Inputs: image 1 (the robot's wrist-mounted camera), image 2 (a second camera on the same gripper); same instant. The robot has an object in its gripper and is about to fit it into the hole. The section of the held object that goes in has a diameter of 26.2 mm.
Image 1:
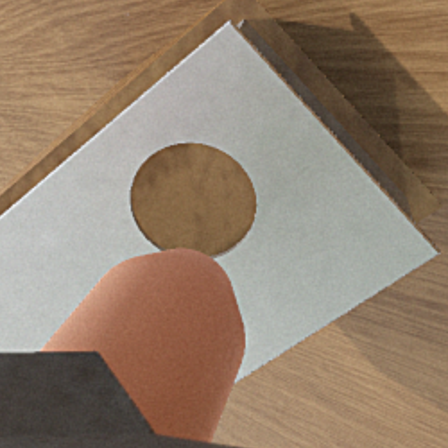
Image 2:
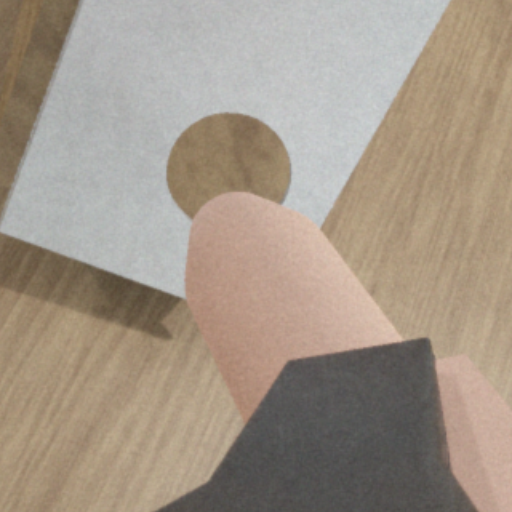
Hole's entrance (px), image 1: [191, 202]
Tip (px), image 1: [186, 292]
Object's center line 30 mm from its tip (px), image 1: [139, 370]
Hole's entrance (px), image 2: [230, 175]
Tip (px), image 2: [235, 236]
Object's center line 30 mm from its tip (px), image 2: [287, 322]
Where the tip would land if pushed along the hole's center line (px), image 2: [206, 160]
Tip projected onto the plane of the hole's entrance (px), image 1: [207, 225]

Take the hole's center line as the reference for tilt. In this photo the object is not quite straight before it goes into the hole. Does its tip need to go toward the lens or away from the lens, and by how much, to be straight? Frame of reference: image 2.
Away from the lens, 1.7°

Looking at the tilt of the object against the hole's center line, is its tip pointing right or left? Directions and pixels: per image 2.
Left

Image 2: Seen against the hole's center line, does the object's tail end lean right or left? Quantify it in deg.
Right, 5.7°

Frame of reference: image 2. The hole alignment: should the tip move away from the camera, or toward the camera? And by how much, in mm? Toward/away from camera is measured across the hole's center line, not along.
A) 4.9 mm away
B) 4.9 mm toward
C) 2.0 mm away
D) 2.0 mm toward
A

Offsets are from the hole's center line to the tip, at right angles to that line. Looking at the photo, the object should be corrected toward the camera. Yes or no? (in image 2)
No

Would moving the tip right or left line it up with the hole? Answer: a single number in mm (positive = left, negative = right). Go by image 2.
-3.4

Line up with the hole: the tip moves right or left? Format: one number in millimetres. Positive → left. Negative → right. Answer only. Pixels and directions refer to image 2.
-3.4
